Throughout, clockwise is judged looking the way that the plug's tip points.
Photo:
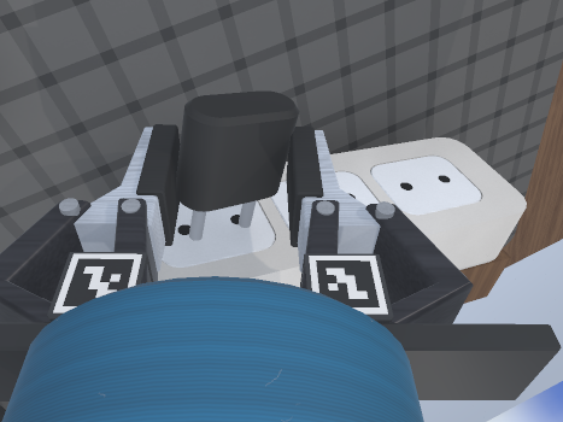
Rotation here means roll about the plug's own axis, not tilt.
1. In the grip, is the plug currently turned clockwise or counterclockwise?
Counterclockwise
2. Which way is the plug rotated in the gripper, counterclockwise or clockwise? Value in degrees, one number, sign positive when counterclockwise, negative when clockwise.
32
